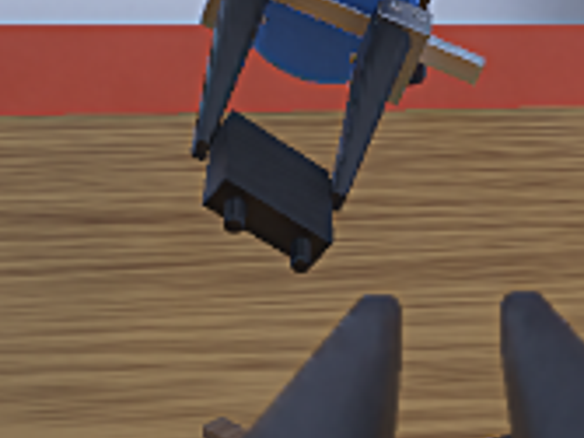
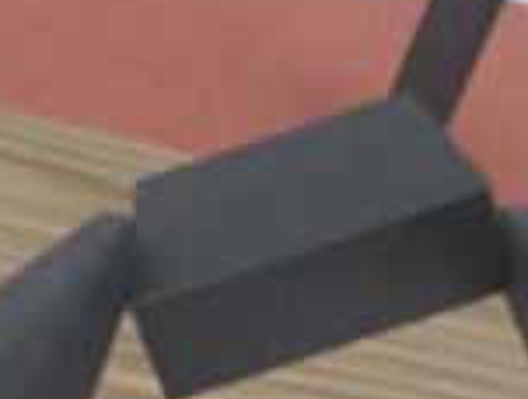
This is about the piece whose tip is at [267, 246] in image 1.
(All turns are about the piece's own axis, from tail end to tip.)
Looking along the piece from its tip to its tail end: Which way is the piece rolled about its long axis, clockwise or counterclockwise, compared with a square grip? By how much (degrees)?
16.0 degrees clockwise

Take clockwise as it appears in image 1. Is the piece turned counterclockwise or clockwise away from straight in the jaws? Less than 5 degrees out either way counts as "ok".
Clockwise
